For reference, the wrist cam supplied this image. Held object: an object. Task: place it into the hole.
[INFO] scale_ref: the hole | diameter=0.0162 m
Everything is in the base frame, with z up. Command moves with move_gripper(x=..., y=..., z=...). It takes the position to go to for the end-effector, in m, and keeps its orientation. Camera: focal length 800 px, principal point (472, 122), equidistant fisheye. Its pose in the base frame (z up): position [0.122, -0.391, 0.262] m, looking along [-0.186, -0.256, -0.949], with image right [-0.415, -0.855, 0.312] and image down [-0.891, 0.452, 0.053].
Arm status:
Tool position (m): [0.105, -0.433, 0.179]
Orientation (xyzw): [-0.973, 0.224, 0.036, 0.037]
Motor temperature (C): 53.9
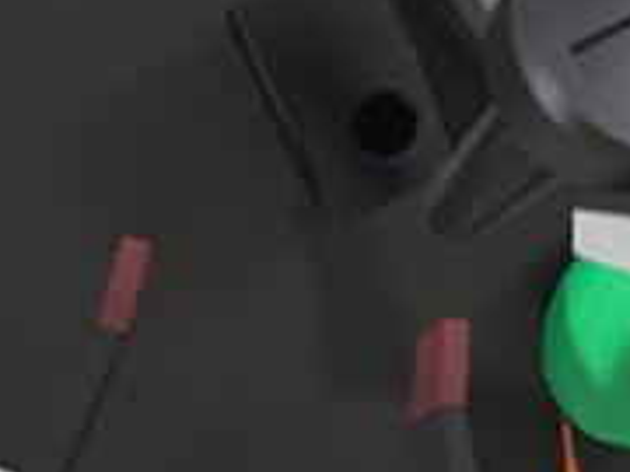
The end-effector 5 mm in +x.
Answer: move_gripper(x=0.110, y=-0.433, z=0.179)
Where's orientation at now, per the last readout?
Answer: [-0.973, 0.224, 0.036, 0.037]
